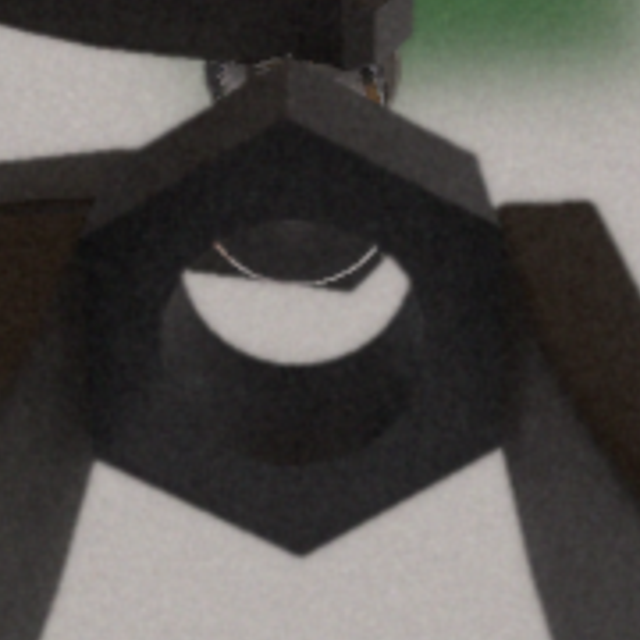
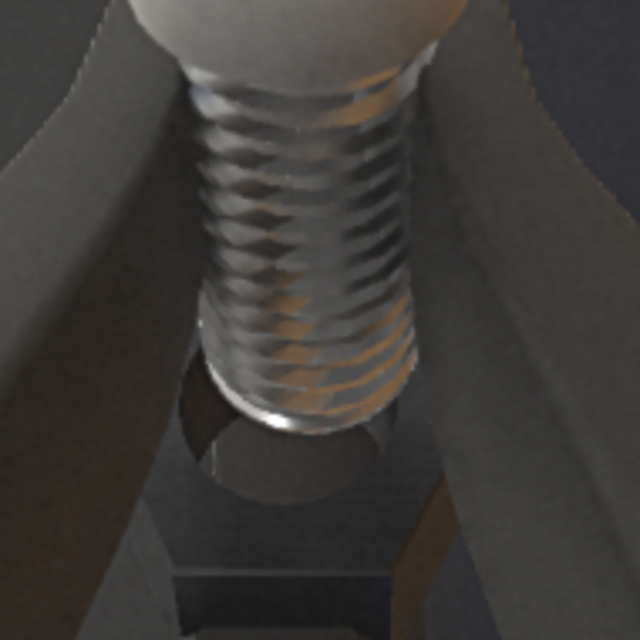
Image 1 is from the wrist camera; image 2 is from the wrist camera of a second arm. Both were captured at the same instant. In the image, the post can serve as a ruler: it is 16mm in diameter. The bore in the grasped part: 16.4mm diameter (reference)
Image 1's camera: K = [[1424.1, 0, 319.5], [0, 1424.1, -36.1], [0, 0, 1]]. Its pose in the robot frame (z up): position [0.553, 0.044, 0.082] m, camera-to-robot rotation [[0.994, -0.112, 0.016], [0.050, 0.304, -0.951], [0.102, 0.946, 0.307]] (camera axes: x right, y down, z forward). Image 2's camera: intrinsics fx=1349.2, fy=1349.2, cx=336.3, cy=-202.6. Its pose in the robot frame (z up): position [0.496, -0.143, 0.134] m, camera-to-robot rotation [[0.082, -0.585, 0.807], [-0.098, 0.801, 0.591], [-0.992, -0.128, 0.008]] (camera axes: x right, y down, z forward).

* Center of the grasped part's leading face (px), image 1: [296, 256]
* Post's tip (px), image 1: [297, 194]
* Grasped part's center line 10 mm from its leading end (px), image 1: [294, 319]
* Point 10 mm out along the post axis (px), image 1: [295, 246]
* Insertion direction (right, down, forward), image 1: [0.00, -0.20, 0.98]
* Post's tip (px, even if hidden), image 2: [311, 336]
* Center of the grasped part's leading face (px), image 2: [288, 396]
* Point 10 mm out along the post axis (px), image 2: [314, 416]
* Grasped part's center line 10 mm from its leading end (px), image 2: [291, 470]
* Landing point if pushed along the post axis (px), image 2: [285, 336]
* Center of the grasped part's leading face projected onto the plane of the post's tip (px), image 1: [298, 217]
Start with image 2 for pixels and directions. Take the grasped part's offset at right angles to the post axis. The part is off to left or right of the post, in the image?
Left
